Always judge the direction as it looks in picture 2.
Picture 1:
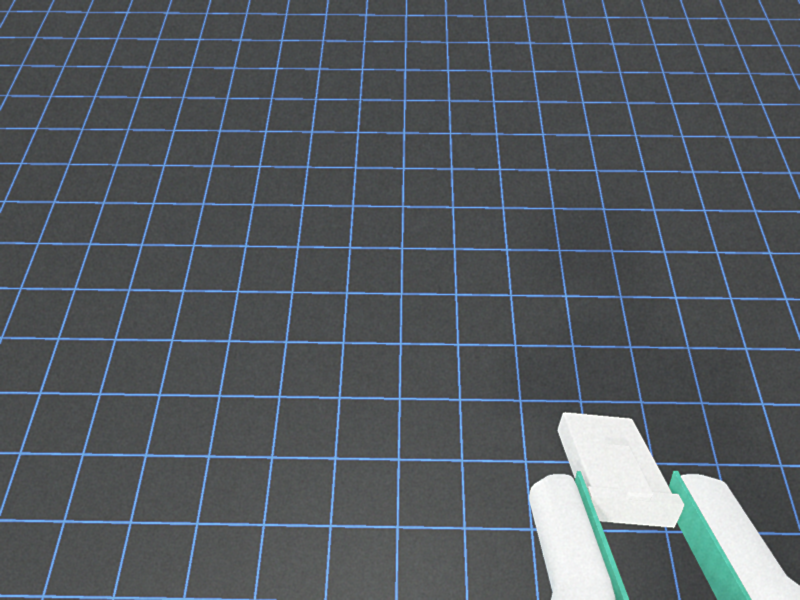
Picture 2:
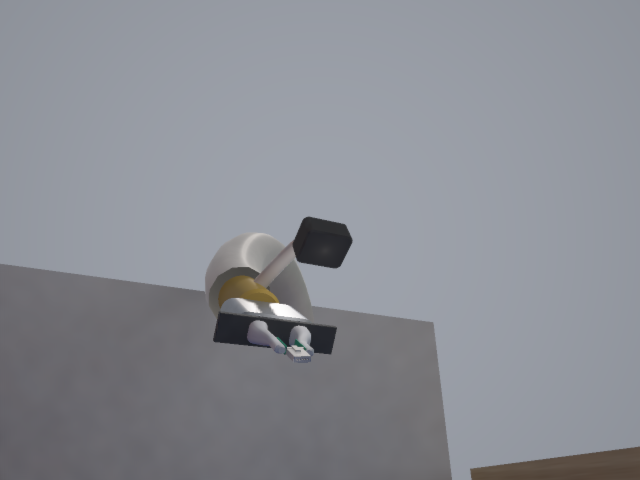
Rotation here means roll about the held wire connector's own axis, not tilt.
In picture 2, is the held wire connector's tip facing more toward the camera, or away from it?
toward
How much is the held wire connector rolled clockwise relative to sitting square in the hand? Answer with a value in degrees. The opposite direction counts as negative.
-7
